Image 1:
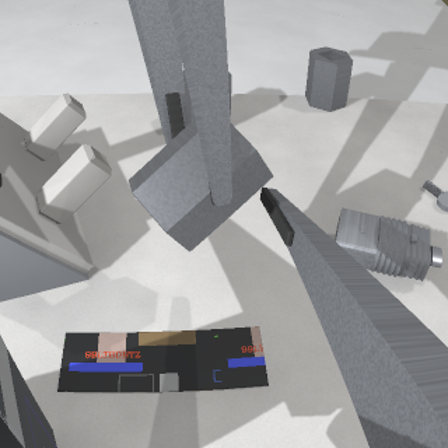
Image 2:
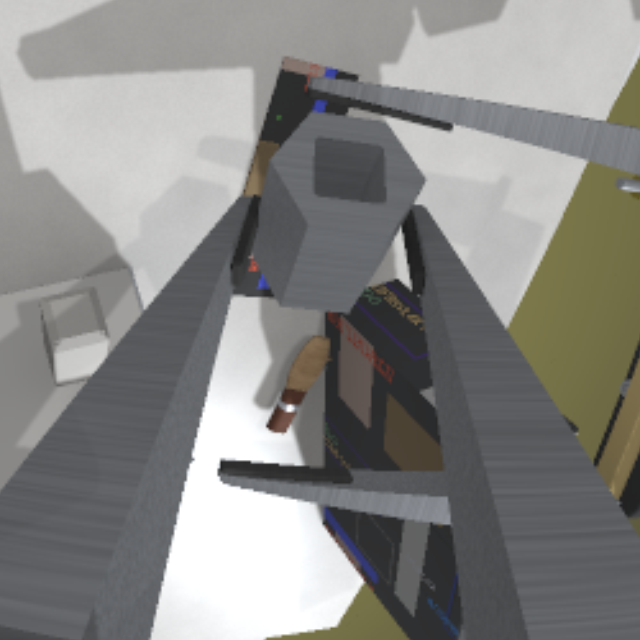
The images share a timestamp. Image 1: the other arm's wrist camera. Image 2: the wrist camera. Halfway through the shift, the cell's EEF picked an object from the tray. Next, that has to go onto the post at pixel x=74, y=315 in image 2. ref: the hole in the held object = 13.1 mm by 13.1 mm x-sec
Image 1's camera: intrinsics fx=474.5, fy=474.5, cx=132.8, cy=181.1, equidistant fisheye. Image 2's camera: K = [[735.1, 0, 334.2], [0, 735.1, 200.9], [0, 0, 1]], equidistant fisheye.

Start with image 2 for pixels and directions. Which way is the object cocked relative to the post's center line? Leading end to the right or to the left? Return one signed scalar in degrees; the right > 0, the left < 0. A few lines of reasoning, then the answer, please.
Leading end at [315, 258]
30 mm back along its center line: [346, 179]
If it were straight, that would be at [365, 190]
The difference has a component of 22.0 px to the left
At about 5.45 px/mm, that's 22.0 / 5.45 = 4.0 mm
Its back end leans asin(4.0 / 30) = 8° that way, so its leading end points to the right
=> 8

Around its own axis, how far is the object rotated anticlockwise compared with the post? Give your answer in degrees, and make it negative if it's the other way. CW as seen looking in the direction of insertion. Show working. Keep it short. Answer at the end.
Across its leading end, its midline runs from [253, 251] to [376, 264]
Matched to the post, that would run from [257, 274] to [370, 242]
So it's rolled about 24° clockwise
=> -24

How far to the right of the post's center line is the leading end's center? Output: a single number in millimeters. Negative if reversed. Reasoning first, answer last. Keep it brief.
Leading end at [315, 258], post at [74, 315]
Gap along the axis ≈ 11.4 mm
Pushed straight on, it lands at [300, 278]
Its miss has a component of 193.5 px to the right
Scale that way ≈ 4.6 px/mm
Offset = 193.5 / 4.6 = 42.1 mm
=> 42.1

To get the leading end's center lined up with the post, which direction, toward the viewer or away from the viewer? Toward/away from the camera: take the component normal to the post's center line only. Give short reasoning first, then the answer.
Image 2: leading end at [315, 258], post at [74, 315]
Image 1: leading end at [158, 215], post at [100, 156]
Let g be the gap along the axis, d the offset away from image 2's camera, and s the offset to the right in image 2
s ≈ 42.0 mm
In image 2 it looks 13.8 mm out along the axis: 0.33 g + 0.86 d - 0.38 s = 13.8
In image 1 it looks -0.5 mm out along the axis: 0.97 g - 0.03 d - 0.25 s = -0.5
Solving: g = 11.2 mm, d = 30.3 mm
=> Toward

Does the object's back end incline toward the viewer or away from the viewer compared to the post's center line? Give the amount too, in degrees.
Away, 1°
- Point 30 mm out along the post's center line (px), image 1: [154, 102]
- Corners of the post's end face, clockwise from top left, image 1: [88, 142], [106, 156], [112, 170], [93, 157]
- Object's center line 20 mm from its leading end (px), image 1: [208, 170]
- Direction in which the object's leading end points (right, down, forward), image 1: [-0.73, 0.67, 0.11]
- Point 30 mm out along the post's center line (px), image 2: [76, 257]
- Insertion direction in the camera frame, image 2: [-0.33, 0.47, 0.82]
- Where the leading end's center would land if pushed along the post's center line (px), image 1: [131, 240]
